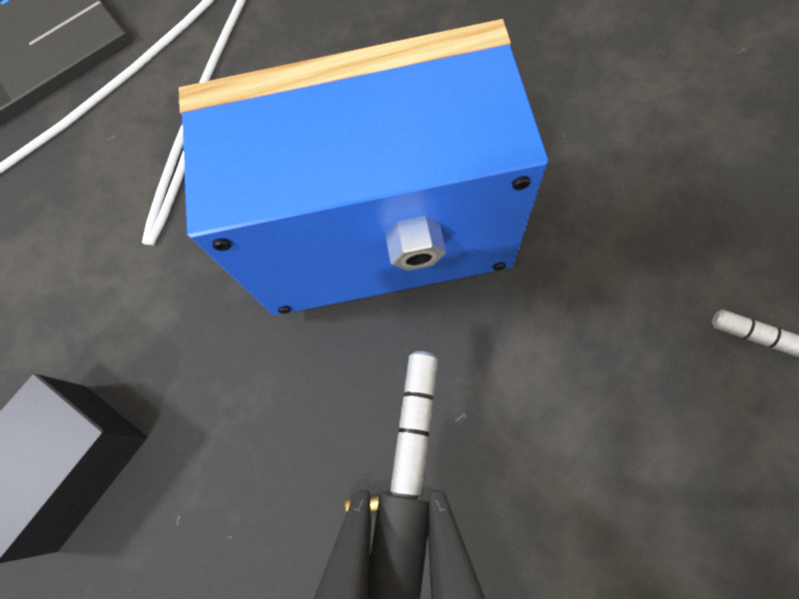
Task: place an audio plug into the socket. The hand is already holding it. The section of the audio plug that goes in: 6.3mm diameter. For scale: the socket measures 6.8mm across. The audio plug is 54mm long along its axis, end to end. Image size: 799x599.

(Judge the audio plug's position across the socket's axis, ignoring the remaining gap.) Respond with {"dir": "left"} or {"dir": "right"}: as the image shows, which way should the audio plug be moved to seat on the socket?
{"dir": "right"}

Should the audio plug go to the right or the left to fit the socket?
It should go to the right.

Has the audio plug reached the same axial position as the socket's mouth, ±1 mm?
No

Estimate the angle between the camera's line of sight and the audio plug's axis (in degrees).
77°

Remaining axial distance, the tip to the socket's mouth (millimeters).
25 mm

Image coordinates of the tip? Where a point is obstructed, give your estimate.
[424, 353]

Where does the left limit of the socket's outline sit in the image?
[405, 262]

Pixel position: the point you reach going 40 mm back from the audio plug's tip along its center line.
[398, 552]

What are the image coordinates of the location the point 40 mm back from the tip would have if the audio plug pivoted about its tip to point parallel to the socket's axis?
[464, 551]

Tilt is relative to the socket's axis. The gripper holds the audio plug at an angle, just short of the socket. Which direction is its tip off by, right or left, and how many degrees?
Right, 19 degrees

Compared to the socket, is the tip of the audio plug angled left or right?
Right.

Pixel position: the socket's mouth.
[418, 259]

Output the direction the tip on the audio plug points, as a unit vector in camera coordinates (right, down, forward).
[0.14, -0.94, 0.31]

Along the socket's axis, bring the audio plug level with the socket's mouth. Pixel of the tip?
[403, 251]

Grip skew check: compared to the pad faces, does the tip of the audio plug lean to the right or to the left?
Right

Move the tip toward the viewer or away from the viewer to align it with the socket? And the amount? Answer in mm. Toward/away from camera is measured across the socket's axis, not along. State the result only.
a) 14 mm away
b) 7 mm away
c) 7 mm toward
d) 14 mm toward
b

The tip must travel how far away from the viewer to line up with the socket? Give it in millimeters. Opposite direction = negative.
7

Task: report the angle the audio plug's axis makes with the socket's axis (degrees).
19°
